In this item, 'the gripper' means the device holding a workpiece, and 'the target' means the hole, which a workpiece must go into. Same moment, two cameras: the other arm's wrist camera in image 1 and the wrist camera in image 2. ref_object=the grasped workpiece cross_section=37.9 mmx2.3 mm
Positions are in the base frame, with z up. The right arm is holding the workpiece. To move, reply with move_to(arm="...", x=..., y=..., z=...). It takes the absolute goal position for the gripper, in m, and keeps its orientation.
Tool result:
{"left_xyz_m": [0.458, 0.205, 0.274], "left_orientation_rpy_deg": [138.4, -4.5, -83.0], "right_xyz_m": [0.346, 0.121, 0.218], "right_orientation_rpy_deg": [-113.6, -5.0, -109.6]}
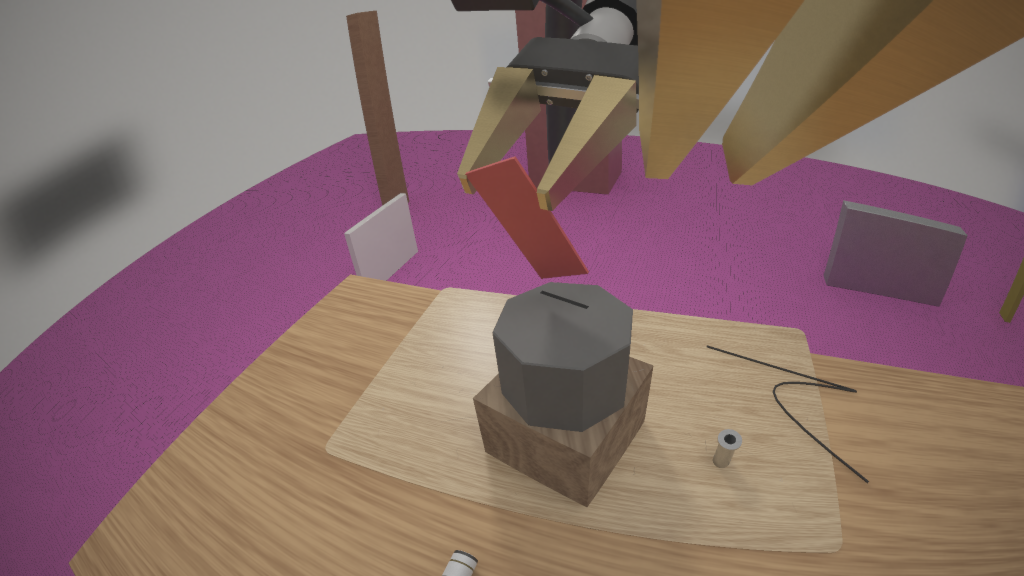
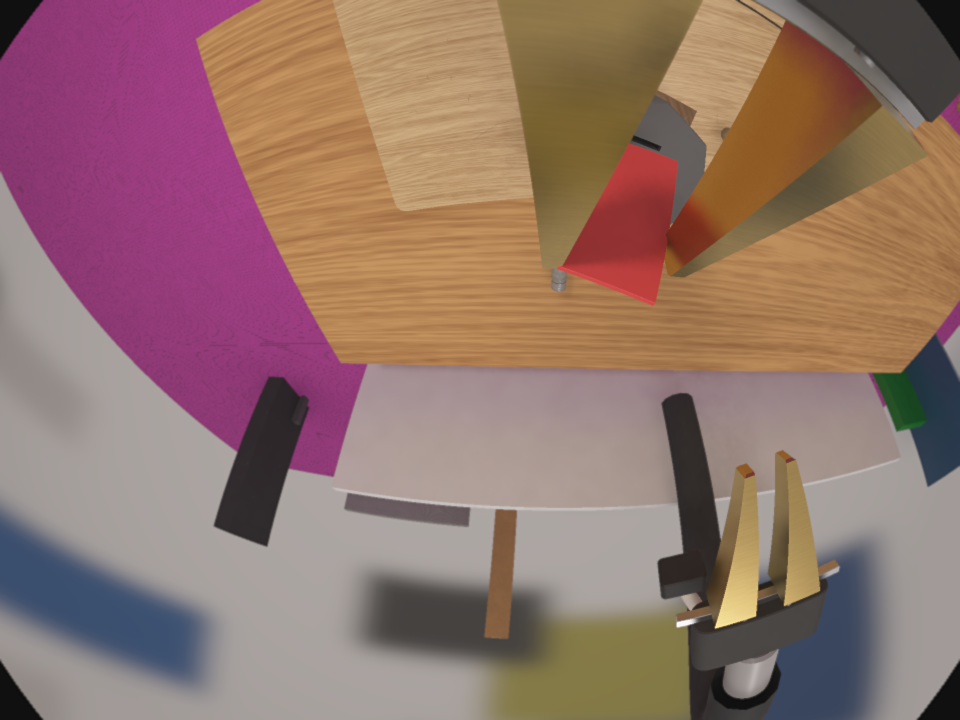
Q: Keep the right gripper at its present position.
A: move_to(arm="right", x=0.346, y=0.121, z=0.218)
